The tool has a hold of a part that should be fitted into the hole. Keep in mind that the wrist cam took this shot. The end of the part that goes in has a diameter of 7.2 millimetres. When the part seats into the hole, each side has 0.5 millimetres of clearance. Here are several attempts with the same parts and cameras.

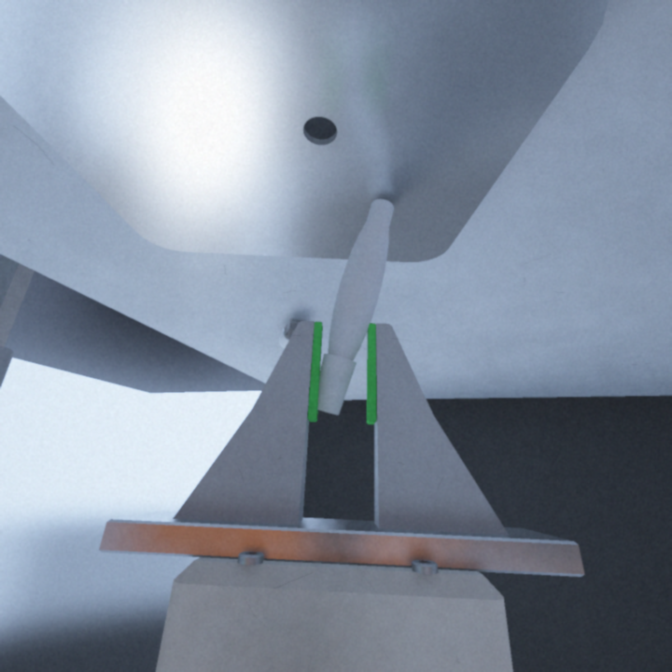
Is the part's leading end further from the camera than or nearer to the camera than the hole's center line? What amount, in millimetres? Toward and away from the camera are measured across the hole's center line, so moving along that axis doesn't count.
26.9 mm further

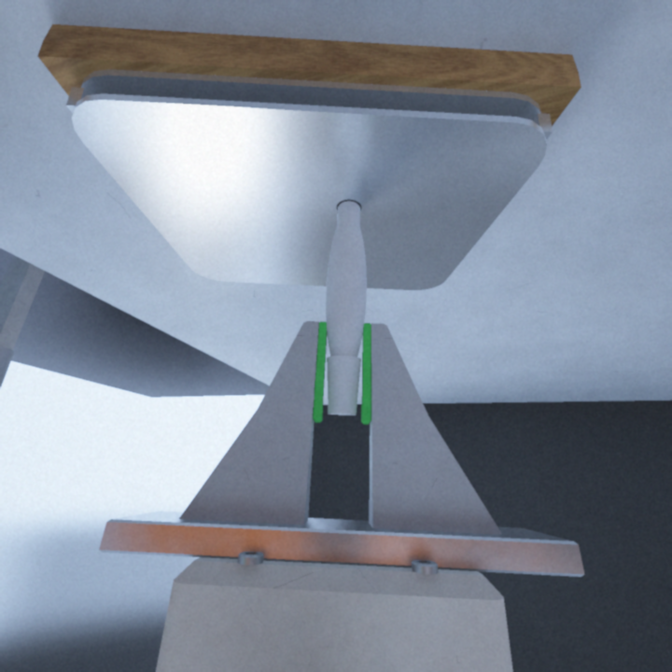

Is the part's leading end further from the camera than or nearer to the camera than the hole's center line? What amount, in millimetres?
0.0 mm

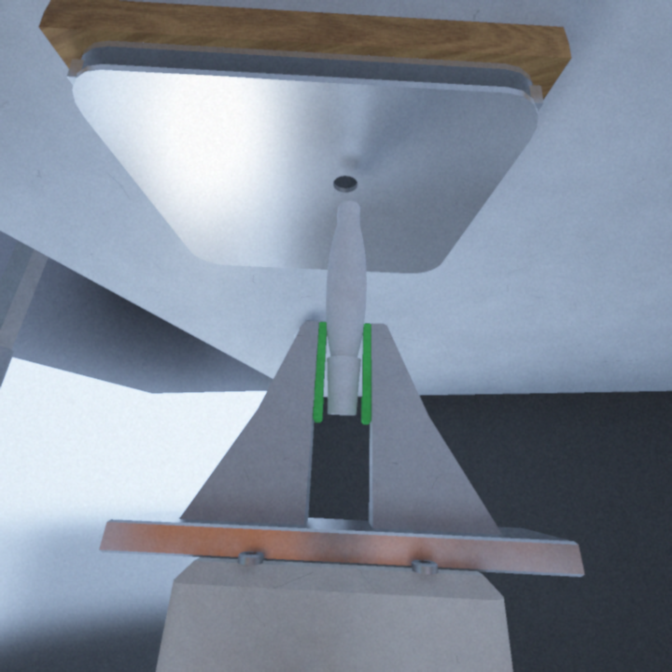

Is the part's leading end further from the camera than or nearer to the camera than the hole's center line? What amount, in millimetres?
0.1 mm further
